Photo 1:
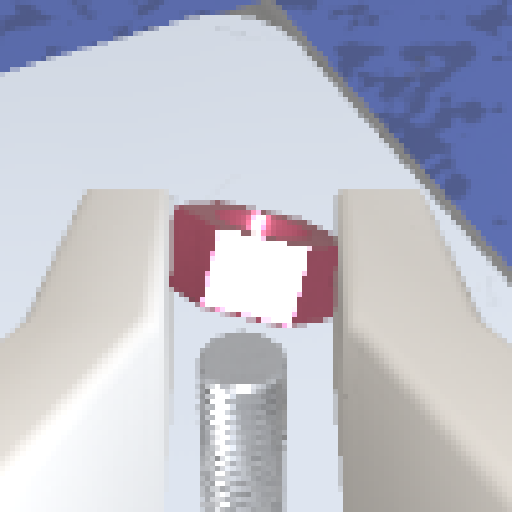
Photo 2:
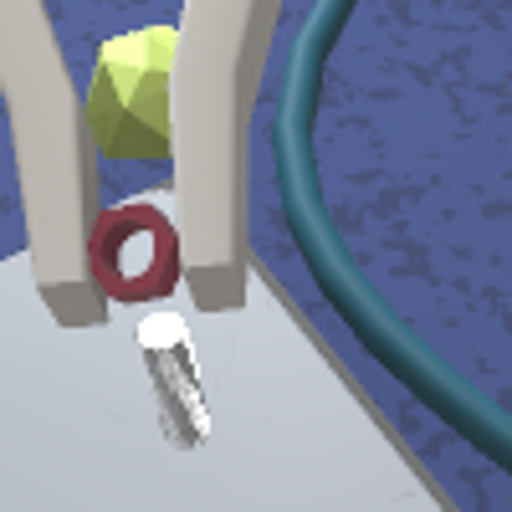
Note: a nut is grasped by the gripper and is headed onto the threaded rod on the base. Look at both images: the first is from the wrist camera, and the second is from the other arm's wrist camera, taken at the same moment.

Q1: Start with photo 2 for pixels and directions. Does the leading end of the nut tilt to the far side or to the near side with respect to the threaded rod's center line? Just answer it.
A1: Far side
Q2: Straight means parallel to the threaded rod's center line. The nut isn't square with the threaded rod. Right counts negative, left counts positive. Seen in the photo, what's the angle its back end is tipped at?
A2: 18°
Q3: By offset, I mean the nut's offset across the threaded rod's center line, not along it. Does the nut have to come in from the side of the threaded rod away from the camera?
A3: Yes
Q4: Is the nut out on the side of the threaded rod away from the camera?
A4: Yes
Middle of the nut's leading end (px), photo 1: (244, 302)
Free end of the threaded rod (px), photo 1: (242, 359)
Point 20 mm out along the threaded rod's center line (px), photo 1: (242, 118)
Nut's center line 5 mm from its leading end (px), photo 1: (262, 225)
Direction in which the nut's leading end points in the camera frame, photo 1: [-0.23, 0.95, 0.23]
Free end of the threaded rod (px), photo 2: (160, 331)
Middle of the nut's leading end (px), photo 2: (145, 259)
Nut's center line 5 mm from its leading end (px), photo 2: (127, 249)
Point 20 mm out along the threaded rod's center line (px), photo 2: (125, 205)
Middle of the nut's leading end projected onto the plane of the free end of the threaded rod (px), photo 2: (158, 308)
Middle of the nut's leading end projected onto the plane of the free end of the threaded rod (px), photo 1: (244, 396)
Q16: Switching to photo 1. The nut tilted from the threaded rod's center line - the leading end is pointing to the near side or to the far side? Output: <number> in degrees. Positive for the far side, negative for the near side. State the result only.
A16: -29
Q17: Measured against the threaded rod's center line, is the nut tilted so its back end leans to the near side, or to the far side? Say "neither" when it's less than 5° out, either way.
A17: Far side
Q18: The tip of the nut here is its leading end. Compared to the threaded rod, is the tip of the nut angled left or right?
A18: Left.
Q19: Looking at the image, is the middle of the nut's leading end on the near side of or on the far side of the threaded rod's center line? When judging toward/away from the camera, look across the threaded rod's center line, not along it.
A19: Near side
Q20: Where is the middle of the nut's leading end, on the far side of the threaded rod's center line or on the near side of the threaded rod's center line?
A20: Near side
